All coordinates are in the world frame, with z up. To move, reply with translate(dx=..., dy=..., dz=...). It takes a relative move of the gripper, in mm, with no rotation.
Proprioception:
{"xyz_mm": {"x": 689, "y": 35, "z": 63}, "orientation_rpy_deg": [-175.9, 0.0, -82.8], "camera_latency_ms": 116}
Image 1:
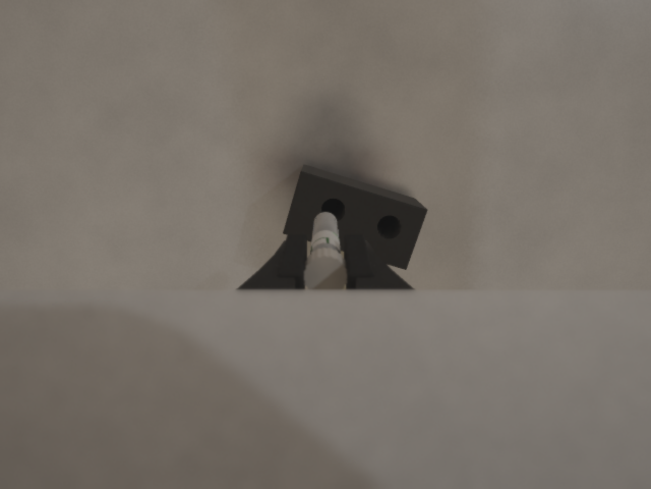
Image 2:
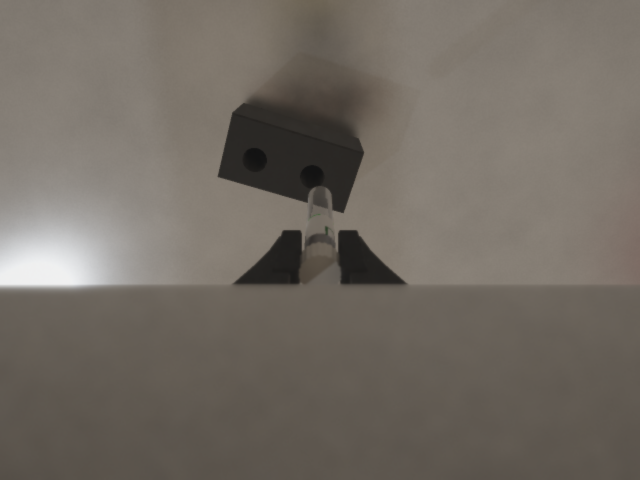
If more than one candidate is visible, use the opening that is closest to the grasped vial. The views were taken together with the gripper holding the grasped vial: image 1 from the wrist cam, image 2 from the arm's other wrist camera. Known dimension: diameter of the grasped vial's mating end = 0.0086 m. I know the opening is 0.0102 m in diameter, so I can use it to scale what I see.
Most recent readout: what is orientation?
[-175.9, 0.0, -82.8]

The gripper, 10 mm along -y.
translate(dx=0, dy=-10, dz=0)
